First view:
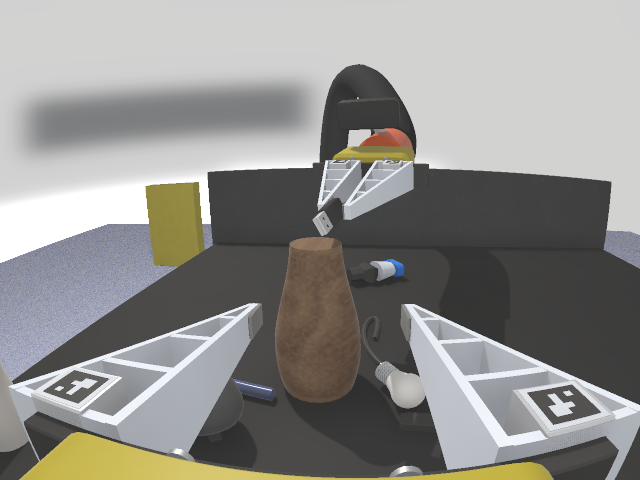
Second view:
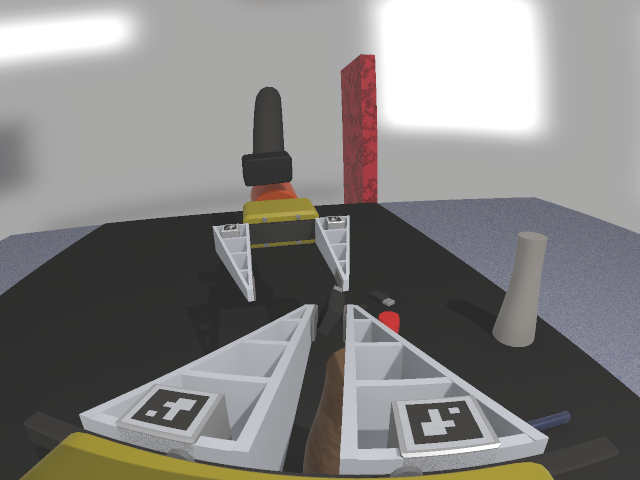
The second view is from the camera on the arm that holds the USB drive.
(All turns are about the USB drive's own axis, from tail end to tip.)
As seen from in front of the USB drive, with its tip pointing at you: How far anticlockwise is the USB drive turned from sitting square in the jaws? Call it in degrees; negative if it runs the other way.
26

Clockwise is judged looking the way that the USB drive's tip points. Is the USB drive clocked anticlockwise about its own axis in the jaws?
no

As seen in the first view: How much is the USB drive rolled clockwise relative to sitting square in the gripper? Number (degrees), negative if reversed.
-26

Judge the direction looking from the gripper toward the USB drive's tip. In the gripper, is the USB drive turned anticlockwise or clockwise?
clockwise
